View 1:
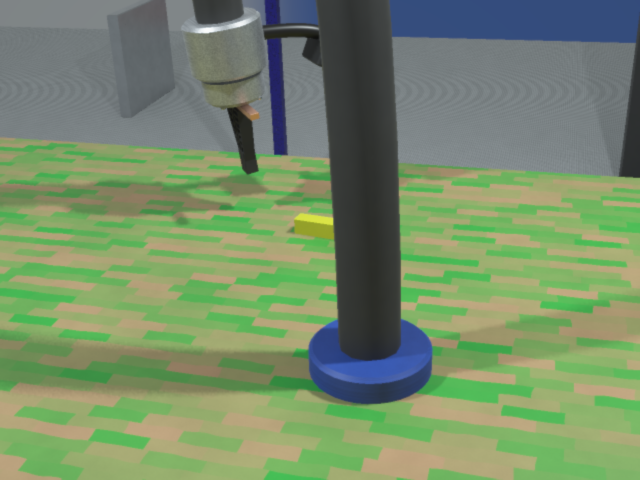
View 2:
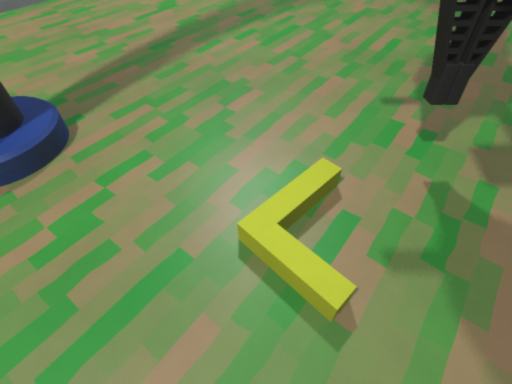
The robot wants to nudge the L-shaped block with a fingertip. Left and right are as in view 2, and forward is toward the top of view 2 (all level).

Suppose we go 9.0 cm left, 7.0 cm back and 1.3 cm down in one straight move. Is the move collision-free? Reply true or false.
true
